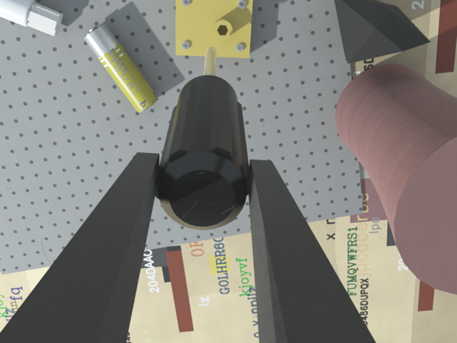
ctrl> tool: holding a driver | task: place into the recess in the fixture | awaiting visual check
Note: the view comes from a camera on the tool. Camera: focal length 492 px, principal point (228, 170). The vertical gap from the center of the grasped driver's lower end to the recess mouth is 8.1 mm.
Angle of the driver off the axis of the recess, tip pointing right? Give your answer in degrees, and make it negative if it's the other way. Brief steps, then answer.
Tip at (211, 51)
50 mm back along its center line: (209, 79)
If it were straight, that would be at (209, 72)
The difference has a component of 0.1 px left
At about 2.36 px/mm, that's 0.1 / 2.36 = 0.0 mm
Its tail end leans asin(0.0 / 50) = 0° that way
Answer: 0
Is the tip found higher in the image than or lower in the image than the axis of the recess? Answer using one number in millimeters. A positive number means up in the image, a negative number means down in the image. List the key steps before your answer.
Tip at (211, 51), recess at (222, 30)
Gap along the axis ≈ 8.1 mm
Pushed straight in, it lands at (211, 48)
Its miss has a component of 18.4 px down in the image
Scale that way ≈ 1.94 px/mm
Offset = 18.4 / 1.94 = 9.5 mm
Answer: -9.5
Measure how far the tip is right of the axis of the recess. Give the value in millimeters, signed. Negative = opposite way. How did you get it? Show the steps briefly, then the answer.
Tip at (211, 51), recess at (222, 30)
Gap along the axis ≈ 8.1 mm
Pushed straight in, it lands at (211, 48)
Its miss has a component of 11.3 px left
Scale that way ≈ 1.9 px/mm
Offset = 11.3 / 1.9 = 5.9 mm
Answer: -5.9
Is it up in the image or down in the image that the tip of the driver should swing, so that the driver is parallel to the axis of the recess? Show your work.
Tip at (211, 51)
50 mm back along its center line: (209, 79)
If it were straight, that would be at (209, 72)
The difference has a component of 7.0 px down in the image
At about 2.35 px/mm, that's 7.0 / 2.35 = 3.0 mm
Its tail end leans asin(3.0 / 50) = 3° that way, so its tip points up in the image
Answer: Down
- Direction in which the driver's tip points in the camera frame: [-0.02, -0.45, 0.89]
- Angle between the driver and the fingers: 0°
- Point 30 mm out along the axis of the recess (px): (223, 39)
